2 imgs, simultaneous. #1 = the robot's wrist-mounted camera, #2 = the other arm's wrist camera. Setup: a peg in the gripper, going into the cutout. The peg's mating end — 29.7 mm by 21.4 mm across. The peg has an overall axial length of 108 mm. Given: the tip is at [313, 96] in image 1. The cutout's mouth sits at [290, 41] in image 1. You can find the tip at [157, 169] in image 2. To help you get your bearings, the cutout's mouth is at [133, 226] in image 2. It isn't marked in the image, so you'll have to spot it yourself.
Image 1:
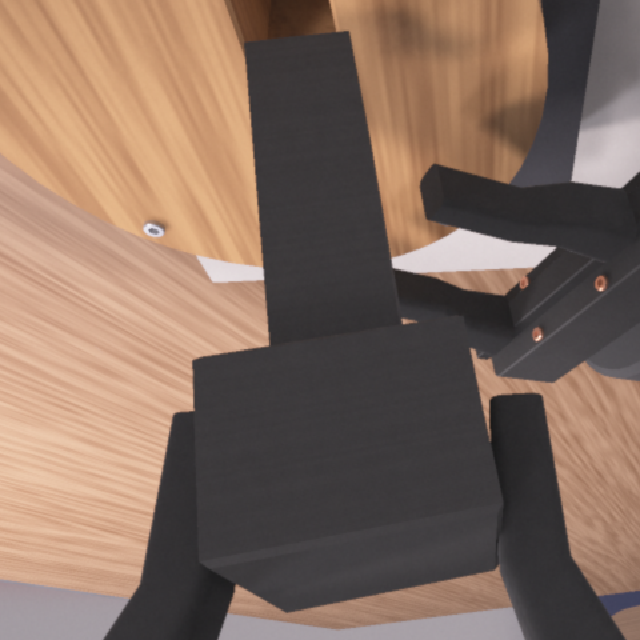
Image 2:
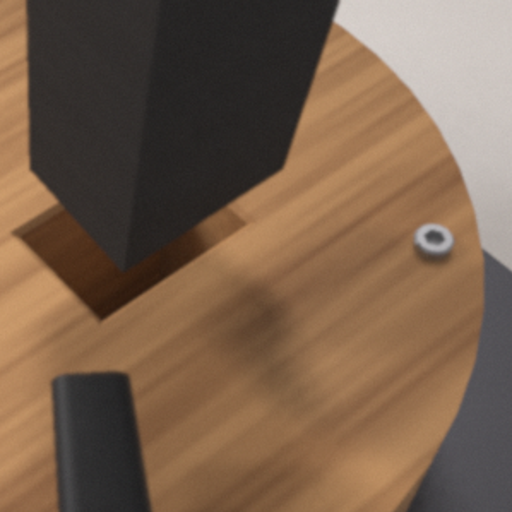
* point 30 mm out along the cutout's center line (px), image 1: [283, 138]
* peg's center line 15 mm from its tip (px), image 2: [169, 96]
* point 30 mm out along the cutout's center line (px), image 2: [131, 79]
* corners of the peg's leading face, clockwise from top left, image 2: [28, 169], [188, 75], [283, 169], [123, 273]
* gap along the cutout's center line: 17.7 mm
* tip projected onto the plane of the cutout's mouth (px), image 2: [156, 248]
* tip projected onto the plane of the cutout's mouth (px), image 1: [316, 41]
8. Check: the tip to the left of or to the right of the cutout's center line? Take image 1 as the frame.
right
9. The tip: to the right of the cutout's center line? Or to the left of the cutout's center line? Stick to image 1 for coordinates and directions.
right
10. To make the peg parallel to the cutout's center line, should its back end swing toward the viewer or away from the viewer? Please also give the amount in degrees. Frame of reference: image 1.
3° away
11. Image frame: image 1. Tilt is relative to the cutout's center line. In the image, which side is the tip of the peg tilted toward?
Left
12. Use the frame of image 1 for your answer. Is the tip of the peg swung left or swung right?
It's swung left.
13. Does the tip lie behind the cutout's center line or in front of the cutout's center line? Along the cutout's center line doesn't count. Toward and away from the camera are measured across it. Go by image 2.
in front
